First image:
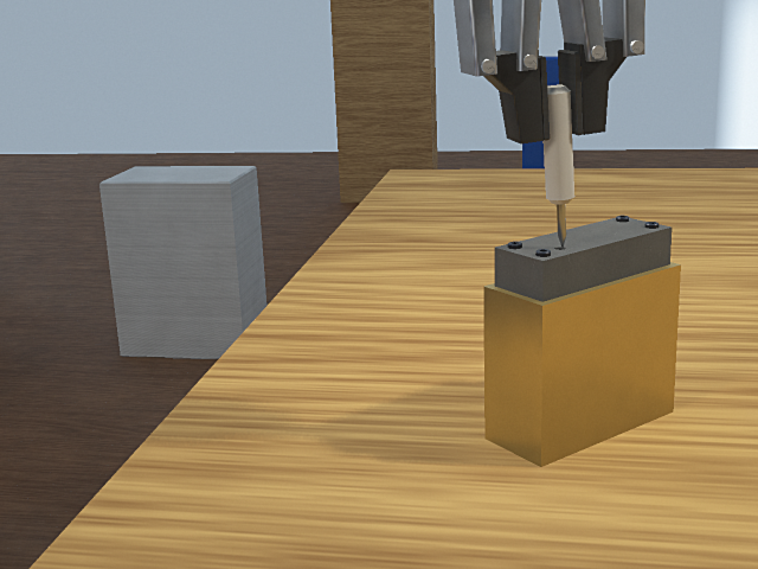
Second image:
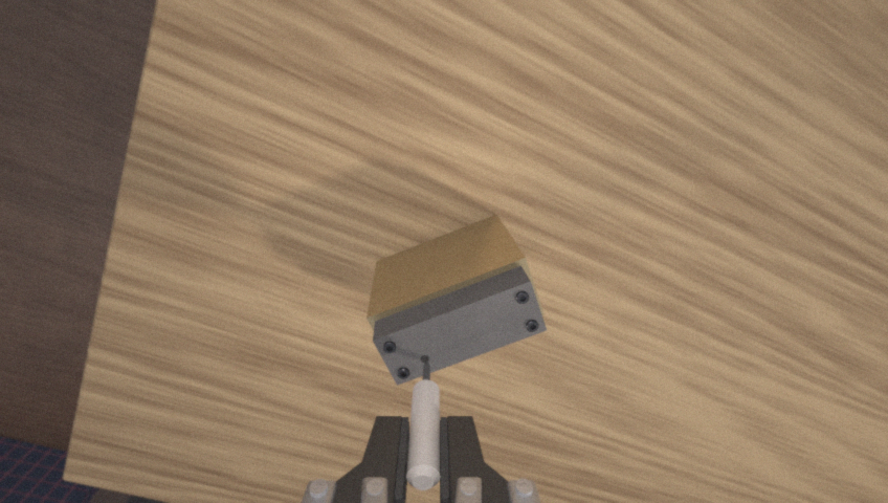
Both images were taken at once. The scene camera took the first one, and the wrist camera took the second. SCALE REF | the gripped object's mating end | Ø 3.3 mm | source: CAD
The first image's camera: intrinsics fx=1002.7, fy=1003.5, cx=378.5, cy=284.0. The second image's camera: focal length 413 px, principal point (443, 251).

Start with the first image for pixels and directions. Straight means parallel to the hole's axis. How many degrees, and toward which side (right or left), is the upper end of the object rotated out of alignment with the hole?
3° to the left

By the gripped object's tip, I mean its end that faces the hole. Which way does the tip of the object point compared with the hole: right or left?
Right

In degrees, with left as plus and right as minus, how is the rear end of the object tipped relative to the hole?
+3°

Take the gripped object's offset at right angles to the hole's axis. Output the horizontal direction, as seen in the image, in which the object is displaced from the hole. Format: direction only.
right
